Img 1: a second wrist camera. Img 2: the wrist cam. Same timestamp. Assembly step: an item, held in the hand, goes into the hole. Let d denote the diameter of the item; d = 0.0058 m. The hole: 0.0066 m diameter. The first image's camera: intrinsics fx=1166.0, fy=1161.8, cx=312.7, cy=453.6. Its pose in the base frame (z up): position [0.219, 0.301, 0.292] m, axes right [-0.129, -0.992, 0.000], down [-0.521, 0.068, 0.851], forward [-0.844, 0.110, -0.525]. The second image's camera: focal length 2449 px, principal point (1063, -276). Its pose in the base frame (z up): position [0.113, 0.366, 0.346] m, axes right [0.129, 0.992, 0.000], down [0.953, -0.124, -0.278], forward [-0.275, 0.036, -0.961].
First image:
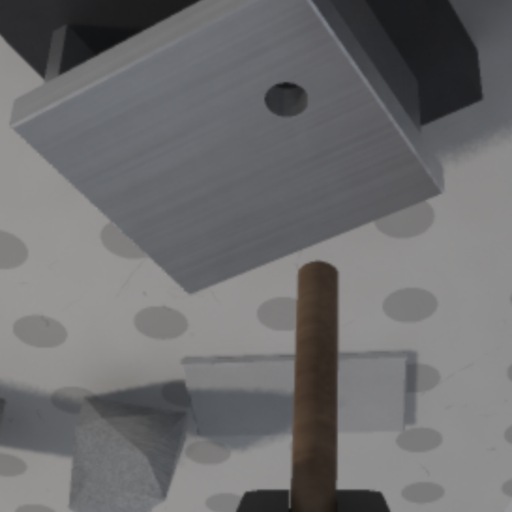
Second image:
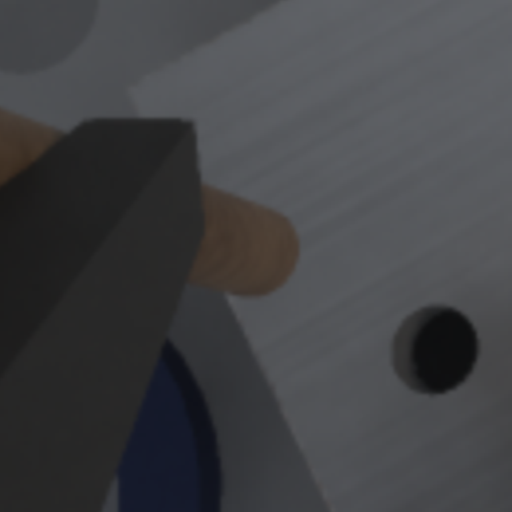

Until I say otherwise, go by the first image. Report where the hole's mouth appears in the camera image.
(286, 100)
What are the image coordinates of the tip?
(318, 271)
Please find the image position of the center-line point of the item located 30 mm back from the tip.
(314, 456)
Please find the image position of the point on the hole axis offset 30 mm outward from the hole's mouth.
(284, 252)
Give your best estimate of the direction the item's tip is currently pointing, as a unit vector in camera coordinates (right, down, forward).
[0.02, -0.86, 0.51]
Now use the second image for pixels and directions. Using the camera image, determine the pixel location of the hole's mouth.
(434, 349)
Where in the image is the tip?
(256, 252)
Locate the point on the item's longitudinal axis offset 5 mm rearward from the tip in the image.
(233, 245)
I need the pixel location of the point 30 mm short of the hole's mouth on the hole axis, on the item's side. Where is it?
(318, 334)
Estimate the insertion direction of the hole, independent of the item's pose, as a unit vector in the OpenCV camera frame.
[0.00, 0.28, 0.96]
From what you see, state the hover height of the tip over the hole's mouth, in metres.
0.0290 m
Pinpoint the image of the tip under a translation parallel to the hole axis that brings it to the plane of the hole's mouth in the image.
(378, 279)
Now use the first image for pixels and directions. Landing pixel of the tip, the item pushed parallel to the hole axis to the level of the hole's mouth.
(317, 126)
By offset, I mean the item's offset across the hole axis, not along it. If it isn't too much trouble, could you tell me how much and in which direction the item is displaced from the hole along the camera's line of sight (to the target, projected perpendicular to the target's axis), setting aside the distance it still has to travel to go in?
5.1 mm away from the camera
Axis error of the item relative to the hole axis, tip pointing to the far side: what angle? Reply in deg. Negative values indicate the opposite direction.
-1.2
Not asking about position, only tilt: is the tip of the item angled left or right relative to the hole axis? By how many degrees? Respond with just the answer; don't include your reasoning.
right, 1.0°
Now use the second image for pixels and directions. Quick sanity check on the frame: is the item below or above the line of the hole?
Above
